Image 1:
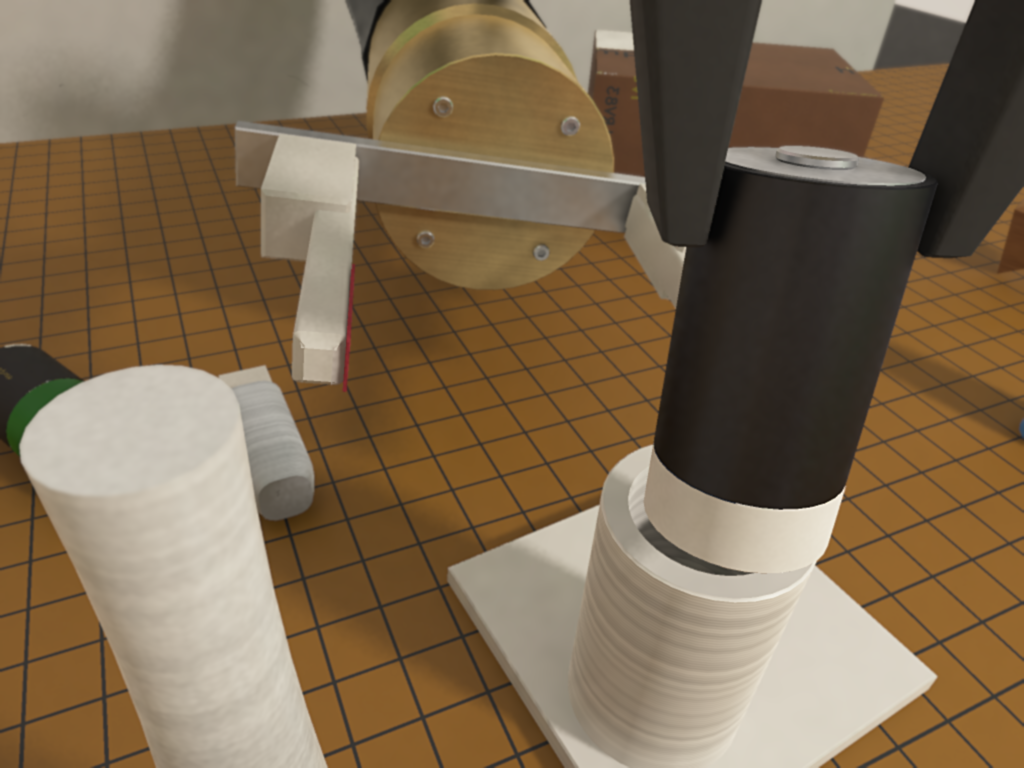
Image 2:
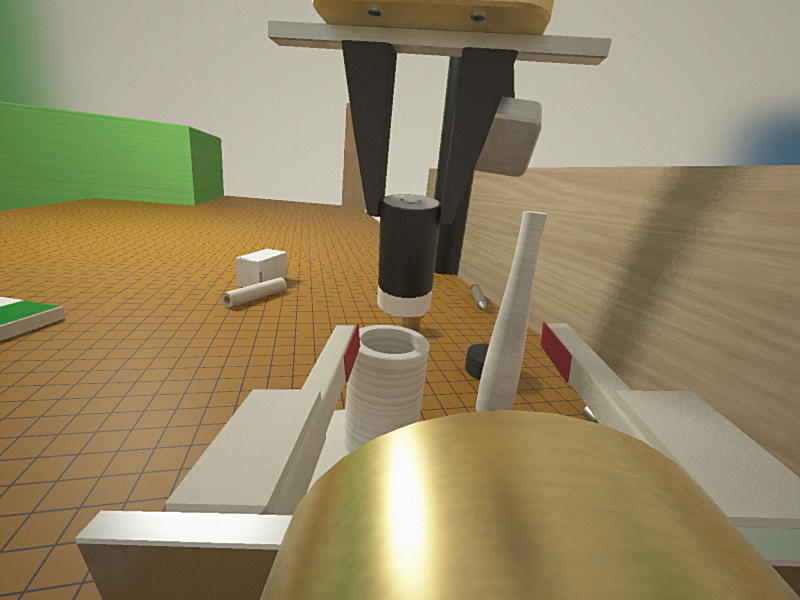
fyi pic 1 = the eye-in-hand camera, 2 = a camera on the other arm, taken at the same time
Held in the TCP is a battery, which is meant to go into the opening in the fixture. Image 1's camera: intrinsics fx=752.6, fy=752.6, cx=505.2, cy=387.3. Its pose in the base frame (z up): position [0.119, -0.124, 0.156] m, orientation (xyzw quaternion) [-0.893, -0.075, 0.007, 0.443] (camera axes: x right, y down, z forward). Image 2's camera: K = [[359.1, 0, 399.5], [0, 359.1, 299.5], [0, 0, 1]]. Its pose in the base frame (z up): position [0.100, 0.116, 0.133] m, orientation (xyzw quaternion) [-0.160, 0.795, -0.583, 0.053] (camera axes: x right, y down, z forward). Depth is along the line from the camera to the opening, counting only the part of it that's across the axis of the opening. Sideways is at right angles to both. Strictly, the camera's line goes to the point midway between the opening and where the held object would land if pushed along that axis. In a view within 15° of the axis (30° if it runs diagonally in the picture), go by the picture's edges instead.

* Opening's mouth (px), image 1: (708, 511)
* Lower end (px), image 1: (733, 516)
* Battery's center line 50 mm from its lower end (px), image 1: (815, 163)
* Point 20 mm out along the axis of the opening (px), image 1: (736, 422)
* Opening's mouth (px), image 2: (389, 340)
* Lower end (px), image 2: (404, 303)
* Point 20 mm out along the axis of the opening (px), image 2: (394, 299)
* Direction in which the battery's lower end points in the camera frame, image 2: [-0.06, 0.87, 0.50]
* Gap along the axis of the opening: 14.0 mm
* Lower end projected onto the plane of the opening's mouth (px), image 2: (401, 329)
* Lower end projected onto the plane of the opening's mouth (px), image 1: (711, 578)
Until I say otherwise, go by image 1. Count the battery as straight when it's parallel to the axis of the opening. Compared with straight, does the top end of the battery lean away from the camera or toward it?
away
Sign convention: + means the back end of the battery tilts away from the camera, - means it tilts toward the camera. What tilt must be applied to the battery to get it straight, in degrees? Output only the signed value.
-10.7
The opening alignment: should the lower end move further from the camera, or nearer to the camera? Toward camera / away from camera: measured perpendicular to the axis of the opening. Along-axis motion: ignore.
Further
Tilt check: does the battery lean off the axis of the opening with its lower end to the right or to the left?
Right
